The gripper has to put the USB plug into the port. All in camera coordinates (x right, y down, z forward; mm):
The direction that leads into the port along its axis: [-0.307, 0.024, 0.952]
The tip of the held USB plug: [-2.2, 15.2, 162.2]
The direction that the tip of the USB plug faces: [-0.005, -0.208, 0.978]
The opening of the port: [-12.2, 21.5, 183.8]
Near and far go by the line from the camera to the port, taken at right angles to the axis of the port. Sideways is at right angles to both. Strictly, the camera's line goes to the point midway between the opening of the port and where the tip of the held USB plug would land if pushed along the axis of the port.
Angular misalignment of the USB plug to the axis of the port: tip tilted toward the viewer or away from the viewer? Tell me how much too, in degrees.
Away, 13°
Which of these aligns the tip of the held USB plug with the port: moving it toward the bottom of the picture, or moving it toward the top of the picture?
Down
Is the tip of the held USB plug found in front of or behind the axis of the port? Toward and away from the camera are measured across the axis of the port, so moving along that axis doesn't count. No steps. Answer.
Behind
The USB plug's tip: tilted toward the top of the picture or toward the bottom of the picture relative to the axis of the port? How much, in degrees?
Up, 18°
